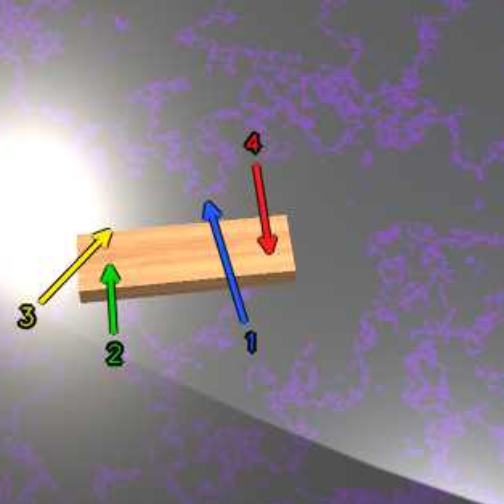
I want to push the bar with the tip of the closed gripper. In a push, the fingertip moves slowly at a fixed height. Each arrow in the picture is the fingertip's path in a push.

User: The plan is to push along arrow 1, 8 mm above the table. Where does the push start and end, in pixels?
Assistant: From (244, 320) to (208, 204)

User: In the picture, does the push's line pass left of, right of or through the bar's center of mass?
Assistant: Right of it

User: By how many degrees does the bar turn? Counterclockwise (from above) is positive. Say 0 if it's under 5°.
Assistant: 51
